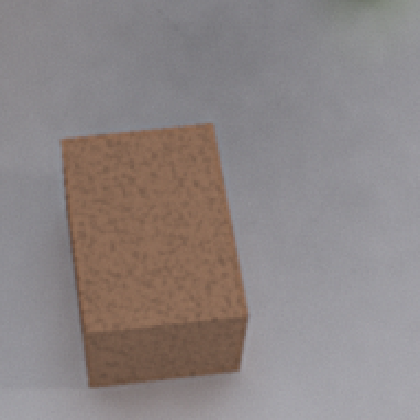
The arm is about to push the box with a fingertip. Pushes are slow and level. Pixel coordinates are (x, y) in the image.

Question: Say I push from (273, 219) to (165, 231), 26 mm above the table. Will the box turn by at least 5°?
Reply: Yes.
